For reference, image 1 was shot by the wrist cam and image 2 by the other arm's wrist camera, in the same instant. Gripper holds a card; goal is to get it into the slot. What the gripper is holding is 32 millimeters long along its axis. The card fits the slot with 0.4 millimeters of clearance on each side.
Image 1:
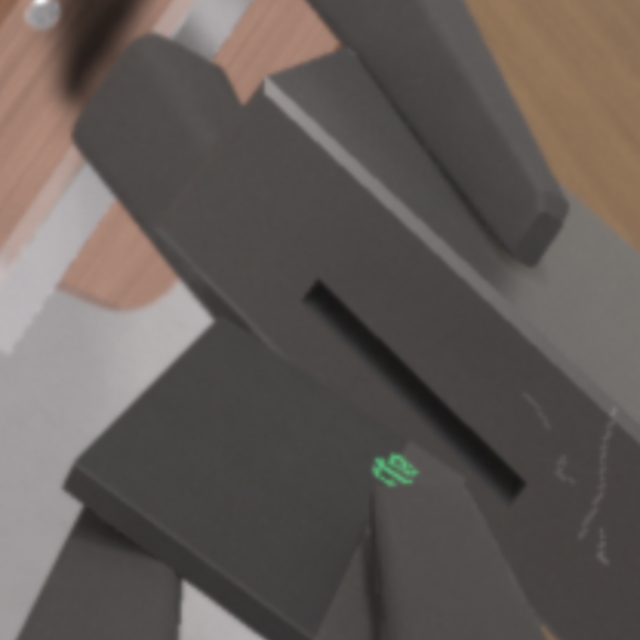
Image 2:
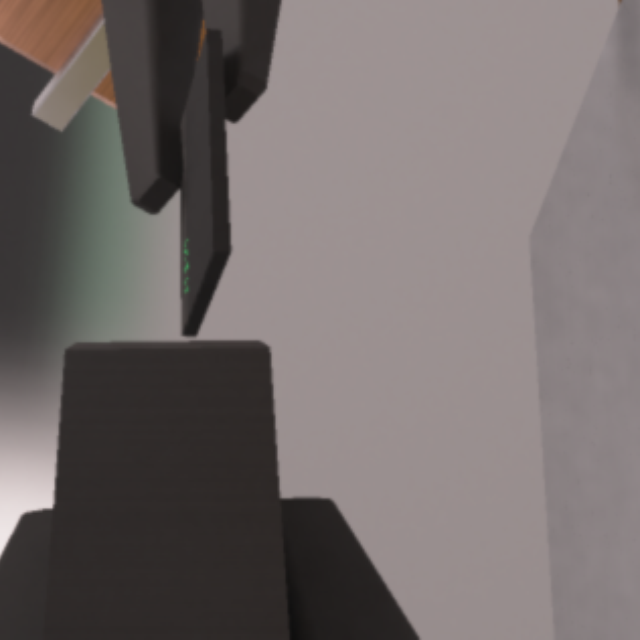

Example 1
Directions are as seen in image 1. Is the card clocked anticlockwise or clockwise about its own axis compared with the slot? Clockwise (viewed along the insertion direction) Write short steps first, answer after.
Across its leading end, its midline runs from (215, 324) to (461, 489)
Matched to the slot, that would run from (229, 301) to (446, 514)
So it's rolled about 11° anticlockwise
Final answer: anticlockwise
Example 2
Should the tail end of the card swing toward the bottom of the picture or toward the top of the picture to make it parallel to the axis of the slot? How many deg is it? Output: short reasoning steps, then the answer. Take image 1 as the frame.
Leading end at (334, 404)
30 mm back along its center line: (227, 572)
If it were straight, that would be at (209, 554)
The difference has a component of 15.9 px toward the bottom of the picture
At about 17.05 px/mm, that's 15.9 / 17.05 = 0.9 mm
Its tail end leans asin(0.9 / 30) = 2° that way, so its leading end points toward the top of the picture
Final answer: up, 2°
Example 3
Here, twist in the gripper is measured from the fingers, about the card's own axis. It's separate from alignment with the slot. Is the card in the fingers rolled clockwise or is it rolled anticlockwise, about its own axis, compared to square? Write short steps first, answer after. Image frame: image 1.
Across its leading end, its midline runs from (215, 324) to (461, 489)
Square in the fingers, that would run from (201, 391) to (474, 417)
So it's rolled about 27° clockwise
Final answer: clockwise
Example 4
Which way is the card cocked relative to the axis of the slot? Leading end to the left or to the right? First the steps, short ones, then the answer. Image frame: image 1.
Leading end at (334, 404)
30 mm back along its center line: (227, 572)
If it were straight, that would be at (209, 554)
The difference has a component of 17.8 px to the right
At about 14.38 px/mm, that's 17.8 / 14.38 = 1.2 mm
Its tail end leans asin(1.2 / 30) = 2° that way, so its leading end points to the left
Final answer: left
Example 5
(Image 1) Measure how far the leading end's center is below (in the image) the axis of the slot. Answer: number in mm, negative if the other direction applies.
-2.1
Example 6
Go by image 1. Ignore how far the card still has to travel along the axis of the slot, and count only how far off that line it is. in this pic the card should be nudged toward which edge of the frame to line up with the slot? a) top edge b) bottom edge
b
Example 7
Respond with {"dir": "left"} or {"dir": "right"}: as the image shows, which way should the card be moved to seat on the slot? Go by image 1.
{"dir": "right"}
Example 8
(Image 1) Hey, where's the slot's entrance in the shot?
(409, 389)
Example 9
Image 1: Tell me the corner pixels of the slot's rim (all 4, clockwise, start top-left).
(318, 277), (527, 483), (508, 509), (300, 301)
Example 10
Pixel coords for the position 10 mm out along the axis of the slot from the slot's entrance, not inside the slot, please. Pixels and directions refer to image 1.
(383, 426)
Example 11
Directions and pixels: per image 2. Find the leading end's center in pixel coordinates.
(204, 298)
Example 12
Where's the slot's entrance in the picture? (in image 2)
(202, 421)
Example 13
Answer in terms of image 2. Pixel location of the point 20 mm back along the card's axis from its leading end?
(201, 152)
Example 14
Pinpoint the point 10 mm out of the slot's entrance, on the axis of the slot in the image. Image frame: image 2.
(200, 331)
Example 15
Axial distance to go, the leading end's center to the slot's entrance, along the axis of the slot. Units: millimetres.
12.5 mm
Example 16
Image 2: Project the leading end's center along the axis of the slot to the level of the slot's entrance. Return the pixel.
(206, 411)
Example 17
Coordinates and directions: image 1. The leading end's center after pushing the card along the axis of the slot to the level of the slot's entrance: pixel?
(371, 360)
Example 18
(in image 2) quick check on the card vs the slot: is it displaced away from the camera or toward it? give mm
toward the camera, 4.2 mm
